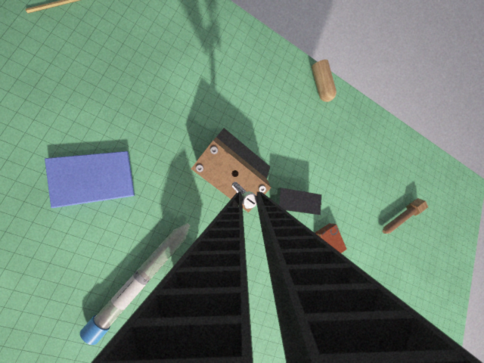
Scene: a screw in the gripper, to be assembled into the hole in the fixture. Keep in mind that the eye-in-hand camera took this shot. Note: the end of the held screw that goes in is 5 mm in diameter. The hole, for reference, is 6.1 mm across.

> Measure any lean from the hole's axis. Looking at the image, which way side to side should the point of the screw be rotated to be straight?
Right
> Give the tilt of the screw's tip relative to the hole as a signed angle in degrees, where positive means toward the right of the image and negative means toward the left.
-16°
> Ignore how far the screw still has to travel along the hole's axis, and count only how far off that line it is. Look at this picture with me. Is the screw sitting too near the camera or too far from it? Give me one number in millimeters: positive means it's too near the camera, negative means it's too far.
-2.3 mm
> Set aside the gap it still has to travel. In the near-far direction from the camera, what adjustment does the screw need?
Move it nearer the camera.
